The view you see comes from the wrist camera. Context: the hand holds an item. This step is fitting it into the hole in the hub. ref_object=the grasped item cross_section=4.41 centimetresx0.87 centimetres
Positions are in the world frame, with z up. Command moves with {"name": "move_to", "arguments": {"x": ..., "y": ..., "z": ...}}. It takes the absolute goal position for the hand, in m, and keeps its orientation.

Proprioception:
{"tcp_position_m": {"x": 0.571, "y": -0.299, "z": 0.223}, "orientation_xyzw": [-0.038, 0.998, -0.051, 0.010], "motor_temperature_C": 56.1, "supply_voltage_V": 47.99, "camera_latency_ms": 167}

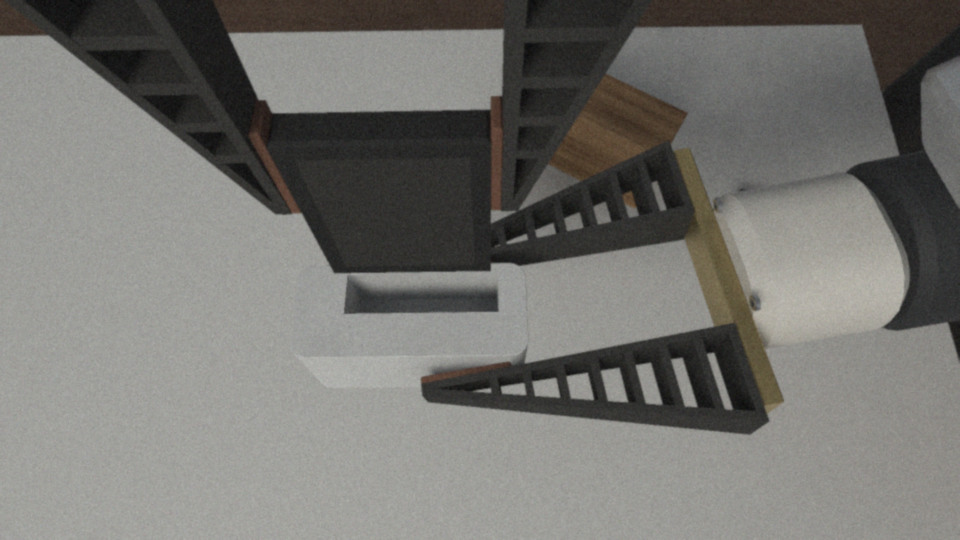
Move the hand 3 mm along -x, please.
{"name": "move_to", "arguments": {"x": 0.568, "y": -0.299, "z": 0.223}}
